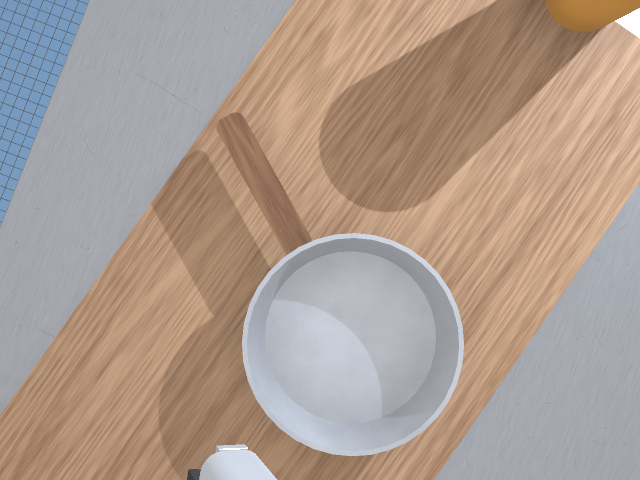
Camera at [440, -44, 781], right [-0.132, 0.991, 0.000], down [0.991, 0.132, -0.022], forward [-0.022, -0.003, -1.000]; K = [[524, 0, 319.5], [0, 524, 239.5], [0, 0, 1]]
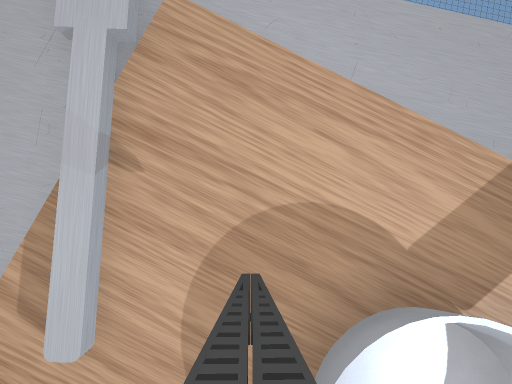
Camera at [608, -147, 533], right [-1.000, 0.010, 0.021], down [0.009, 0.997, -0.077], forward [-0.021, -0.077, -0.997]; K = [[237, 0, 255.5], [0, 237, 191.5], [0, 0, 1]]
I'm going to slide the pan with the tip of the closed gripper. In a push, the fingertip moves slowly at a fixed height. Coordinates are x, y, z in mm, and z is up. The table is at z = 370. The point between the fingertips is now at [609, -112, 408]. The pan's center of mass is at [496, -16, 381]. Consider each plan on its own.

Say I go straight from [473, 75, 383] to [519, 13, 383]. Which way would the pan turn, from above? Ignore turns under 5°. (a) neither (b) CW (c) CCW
b

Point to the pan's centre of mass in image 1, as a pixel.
[345, 329]

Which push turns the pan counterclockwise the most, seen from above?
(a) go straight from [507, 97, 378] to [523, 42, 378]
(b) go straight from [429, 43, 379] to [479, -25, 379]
(b)

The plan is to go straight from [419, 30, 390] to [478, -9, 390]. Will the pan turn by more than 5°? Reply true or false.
false
